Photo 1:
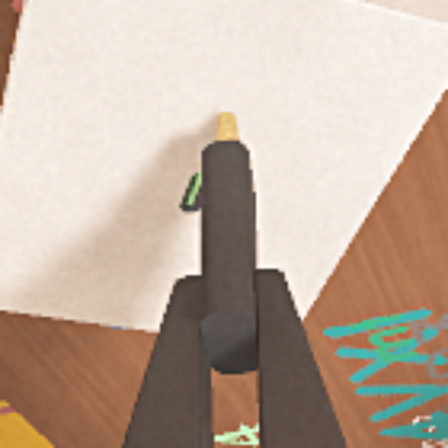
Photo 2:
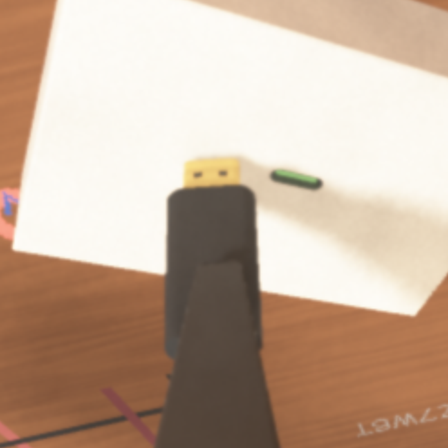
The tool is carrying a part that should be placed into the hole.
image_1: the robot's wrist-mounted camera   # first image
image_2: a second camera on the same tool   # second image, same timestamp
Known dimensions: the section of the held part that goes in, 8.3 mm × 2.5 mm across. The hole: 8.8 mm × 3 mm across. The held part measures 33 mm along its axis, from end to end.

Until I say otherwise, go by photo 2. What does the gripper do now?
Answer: Roll the part 23.4° clockwise, as seen from its back end. Move the part 12.7 mm to the right and 5.6 mm further from the camera. Then guide it straight in.
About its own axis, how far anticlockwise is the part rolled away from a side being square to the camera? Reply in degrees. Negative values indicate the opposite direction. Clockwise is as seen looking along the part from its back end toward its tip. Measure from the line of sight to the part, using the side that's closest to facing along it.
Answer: 6.7
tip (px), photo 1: (229, 133)
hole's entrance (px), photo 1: (195, 193)
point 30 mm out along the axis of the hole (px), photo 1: (197, 379)
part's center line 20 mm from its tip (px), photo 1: (229, 254)
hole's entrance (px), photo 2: (296, 179)
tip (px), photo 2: (211, 163)
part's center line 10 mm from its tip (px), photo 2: (212, 214)
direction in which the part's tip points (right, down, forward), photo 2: [-0.13, -0.82, 0.56]
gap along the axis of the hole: 1.3 mm
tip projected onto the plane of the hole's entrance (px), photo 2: (211, 157)
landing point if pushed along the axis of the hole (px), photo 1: (229, 126)
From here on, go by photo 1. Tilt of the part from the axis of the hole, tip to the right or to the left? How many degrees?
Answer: 0.8° right
